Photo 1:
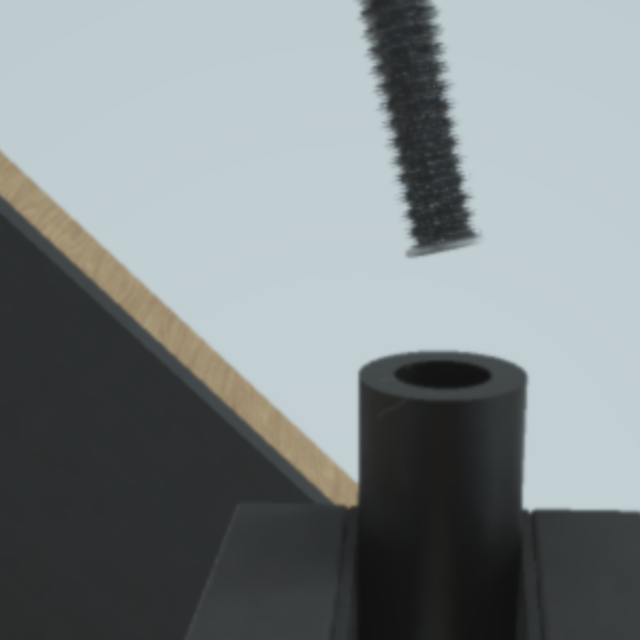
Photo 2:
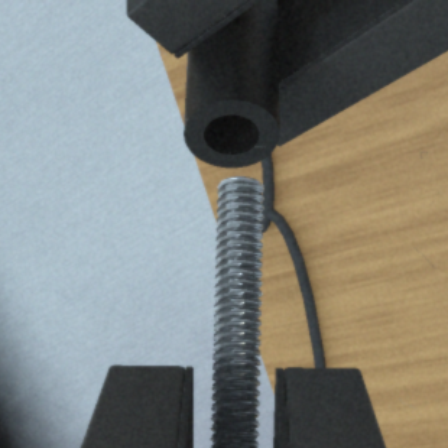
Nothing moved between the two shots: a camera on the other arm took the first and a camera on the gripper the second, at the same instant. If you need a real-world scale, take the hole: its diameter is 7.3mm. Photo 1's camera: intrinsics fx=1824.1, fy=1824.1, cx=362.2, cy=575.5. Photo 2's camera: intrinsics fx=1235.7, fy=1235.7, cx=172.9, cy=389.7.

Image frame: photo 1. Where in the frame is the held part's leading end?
[445, 250]
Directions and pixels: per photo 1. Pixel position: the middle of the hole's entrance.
[442, 374]
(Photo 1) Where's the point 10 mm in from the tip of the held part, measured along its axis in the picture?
[417, 108]
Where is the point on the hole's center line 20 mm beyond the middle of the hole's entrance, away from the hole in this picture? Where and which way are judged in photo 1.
[449, 98]
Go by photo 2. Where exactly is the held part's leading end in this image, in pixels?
[240, 185]
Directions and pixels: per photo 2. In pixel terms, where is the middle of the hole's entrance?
[231, 135]
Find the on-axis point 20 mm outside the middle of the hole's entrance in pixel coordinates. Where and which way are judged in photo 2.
[229, 255]
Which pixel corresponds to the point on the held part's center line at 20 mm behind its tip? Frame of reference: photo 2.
[237, 337]
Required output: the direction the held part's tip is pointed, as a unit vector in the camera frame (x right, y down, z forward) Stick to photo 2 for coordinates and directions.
[0.04, -0.96, 0.26]
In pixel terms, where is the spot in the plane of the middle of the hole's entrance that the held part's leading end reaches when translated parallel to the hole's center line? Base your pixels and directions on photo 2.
[241, 129]
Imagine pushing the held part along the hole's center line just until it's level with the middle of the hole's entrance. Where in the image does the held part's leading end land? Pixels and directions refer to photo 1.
[442, 381]
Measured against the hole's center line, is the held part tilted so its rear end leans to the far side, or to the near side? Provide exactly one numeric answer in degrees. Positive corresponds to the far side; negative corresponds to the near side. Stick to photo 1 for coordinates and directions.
12
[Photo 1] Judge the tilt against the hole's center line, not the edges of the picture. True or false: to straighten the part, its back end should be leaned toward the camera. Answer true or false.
true
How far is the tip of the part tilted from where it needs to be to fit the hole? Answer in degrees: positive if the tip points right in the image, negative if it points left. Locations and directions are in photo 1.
+13°
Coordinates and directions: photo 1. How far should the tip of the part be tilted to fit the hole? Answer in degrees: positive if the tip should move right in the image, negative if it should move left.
-13°
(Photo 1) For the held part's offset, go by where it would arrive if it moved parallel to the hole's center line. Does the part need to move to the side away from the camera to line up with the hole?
Yes
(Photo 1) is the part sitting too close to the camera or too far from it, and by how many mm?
too close to the camera, 1.6 mm
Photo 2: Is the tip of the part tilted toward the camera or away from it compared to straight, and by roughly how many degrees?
Toward the camera, 17°
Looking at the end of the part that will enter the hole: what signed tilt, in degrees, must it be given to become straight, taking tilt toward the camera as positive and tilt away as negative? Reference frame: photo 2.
-17°
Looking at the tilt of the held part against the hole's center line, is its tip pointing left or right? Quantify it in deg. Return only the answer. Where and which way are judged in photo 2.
1° right
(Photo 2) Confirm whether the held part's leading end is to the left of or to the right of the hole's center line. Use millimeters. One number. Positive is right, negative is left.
1.3
